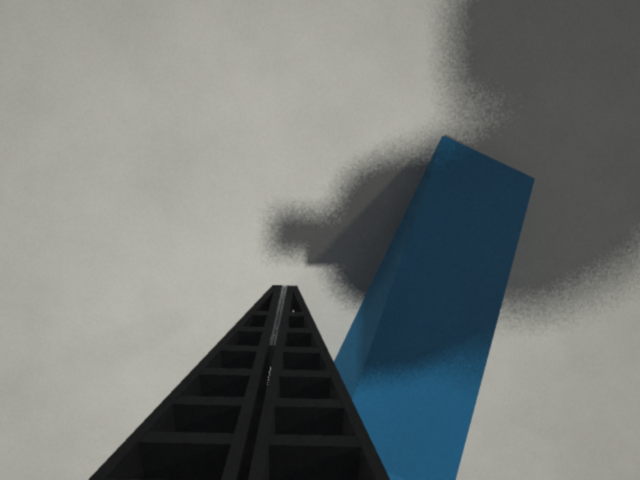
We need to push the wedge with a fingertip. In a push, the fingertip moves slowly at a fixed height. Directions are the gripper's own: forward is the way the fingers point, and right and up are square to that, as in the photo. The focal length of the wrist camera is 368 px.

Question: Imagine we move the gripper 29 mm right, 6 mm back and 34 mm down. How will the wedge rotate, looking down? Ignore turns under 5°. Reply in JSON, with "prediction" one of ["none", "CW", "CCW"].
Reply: {"prediction": "CCW"}
